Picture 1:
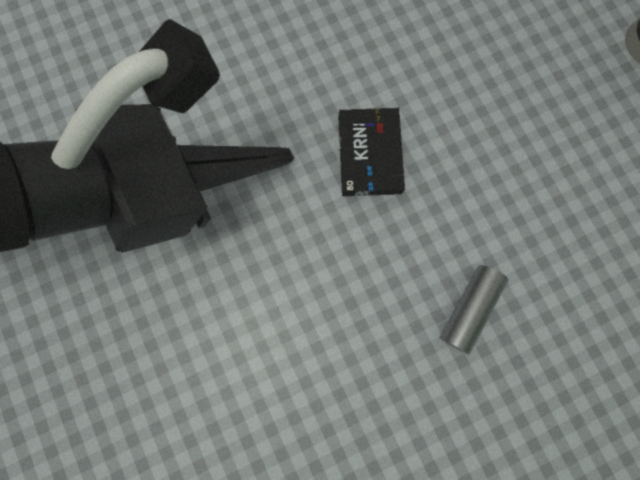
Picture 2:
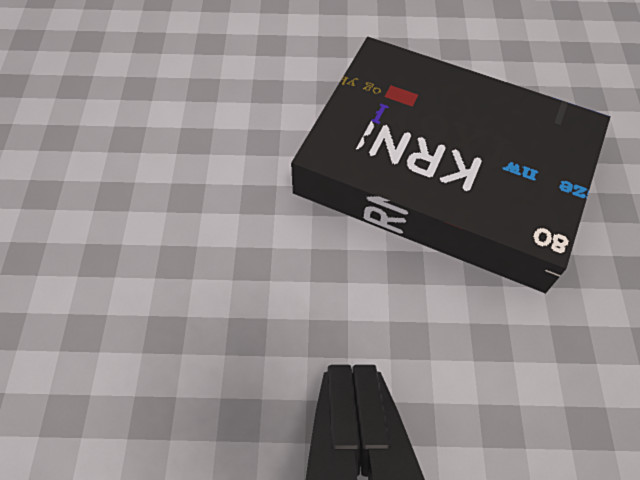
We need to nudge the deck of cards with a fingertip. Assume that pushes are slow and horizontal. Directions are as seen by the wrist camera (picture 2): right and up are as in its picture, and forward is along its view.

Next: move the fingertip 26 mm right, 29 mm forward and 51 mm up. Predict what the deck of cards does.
It slides along with almost no turn.

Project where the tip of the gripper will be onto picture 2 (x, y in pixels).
(431, 187)

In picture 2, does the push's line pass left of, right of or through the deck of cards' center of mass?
Through it
